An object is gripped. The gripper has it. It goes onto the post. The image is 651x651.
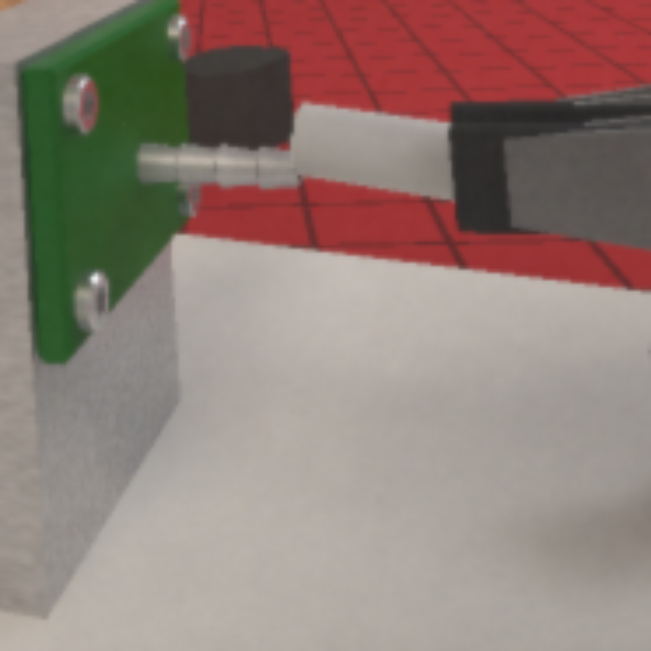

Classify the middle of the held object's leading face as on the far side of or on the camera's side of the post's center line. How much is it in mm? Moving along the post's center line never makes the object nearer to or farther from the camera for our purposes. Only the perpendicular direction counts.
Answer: Unclear from this view: probably between 12.0 mm to the camera's side and 2.0 mm to the camera's side. I'd look again from closer, or from another side.

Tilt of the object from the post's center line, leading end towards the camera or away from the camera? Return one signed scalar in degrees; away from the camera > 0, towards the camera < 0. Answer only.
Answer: 4

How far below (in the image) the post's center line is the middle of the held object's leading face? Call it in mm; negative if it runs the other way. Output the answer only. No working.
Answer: -3.8

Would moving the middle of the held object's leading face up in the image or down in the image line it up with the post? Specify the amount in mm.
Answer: Down, 3.8 mm
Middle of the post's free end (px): [299, 169]
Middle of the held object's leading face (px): [300, 138]
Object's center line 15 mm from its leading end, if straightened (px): [419, 142]
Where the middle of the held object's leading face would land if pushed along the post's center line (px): [288, 138]
